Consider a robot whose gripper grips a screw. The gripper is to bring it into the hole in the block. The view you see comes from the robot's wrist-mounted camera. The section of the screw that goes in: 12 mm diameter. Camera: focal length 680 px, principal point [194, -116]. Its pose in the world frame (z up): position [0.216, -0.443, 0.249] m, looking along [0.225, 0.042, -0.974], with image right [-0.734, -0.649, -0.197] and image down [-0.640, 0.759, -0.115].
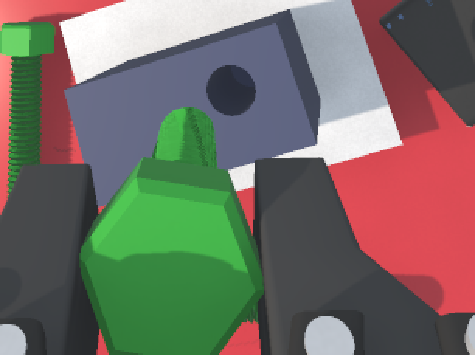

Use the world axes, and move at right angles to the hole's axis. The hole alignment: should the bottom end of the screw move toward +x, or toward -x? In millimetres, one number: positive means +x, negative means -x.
-1.0

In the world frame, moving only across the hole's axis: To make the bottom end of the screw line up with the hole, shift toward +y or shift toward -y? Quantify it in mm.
6.4 mm -y

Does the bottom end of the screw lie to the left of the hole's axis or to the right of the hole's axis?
left

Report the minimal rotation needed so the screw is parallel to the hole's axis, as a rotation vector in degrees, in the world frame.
[-8, 7, 0]

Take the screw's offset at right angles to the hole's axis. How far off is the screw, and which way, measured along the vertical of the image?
4.2 mm toward the bottom

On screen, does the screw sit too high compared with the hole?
No

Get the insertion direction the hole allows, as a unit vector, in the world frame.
[0.00, 0.00, -1.00]

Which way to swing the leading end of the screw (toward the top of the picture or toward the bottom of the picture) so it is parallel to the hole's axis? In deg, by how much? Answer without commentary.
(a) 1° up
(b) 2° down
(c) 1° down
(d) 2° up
d

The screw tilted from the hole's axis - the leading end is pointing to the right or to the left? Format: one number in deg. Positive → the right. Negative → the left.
-10

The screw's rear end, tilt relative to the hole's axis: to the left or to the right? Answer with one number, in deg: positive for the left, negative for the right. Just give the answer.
-10
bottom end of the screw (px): [187, 134]
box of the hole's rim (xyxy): [206, 65, 255, 115]
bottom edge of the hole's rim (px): [231, 115]
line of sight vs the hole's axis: 13°
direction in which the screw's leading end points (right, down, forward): [0.02, 0.15, 0.99]

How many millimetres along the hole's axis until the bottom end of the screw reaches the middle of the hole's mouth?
Can't tell exactly from nearly end-on: probably 17 to 36 mm. A look from the side would settle it.
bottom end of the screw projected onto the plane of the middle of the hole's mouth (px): [211, 106]
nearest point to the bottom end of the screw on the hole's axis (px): [210, 115]
